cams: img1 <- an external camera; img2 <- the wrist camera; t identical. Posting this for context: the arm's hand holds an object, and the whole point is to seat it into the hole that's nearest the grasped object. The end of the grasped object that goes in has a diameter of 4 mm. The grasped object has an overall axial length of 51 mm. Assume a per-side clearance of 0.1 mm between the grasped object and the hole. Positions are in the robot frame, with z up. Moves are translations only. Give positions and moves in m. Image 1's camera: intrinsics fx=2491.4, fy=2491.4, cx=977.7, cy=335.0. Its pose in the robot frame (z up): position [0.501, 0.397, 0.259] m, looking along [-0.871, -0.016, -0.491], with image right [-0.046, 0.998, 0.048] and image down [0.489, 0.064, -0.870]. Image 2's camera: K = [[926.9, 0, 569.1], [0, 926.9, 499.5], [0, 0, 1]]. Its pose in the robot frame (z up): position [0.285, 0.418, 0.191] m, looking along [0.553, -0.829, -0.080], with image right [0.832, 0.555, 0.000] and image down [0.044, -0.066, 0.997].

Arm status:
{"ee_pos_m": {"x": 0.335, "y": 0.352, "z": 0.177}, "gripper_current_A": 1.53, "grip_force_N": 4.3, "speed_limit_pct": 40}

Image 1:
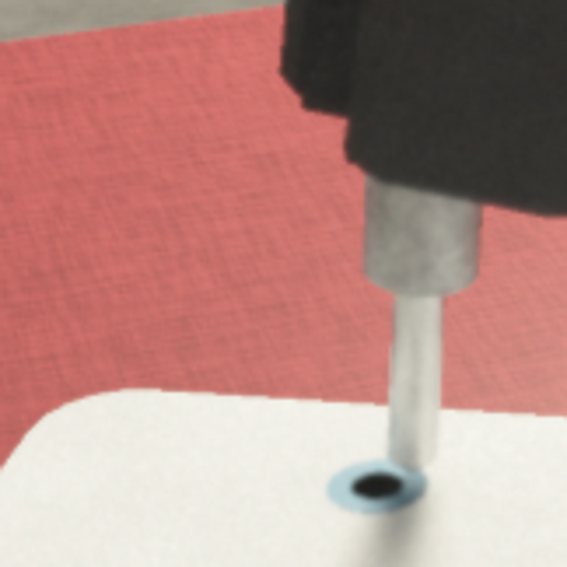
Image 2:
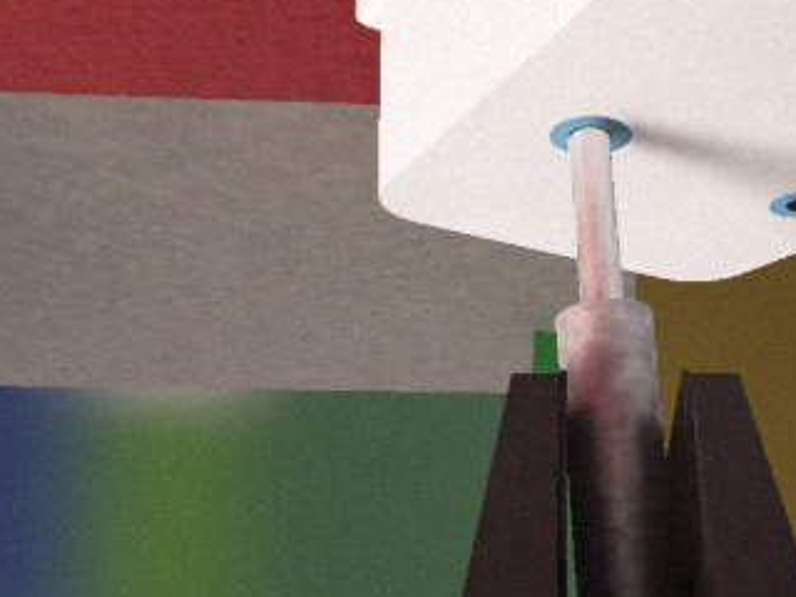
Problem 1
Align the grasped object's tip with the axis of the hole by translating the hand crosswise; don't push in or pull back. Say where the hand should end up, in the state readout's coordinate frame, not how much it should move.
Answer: {"x": 0.337, "y": 0.350, "z": 0.177}

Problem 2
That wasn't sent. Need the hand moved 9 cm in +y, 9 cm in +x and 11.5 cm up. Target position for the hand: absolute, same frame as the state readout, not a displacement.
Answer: {"x": 0.425, "y": 0.442, "z": 0.292}
